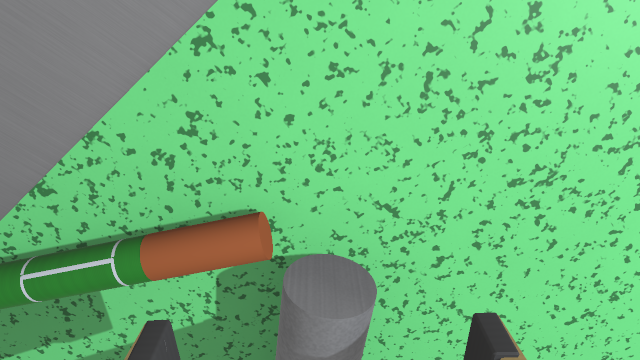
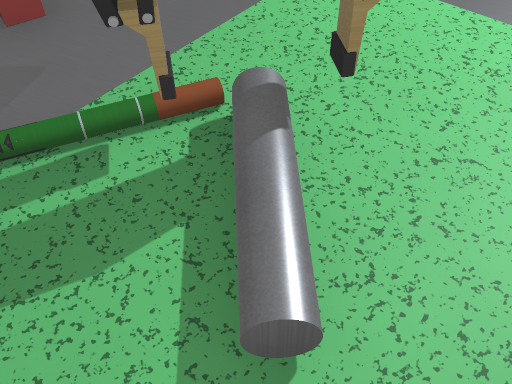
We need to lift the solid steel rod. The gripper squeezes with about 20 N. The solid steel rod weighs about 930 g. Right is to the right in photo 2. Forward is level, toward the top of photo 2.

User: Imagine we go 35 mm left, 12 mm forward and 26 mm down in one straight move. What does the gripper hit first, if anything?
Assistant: The marker
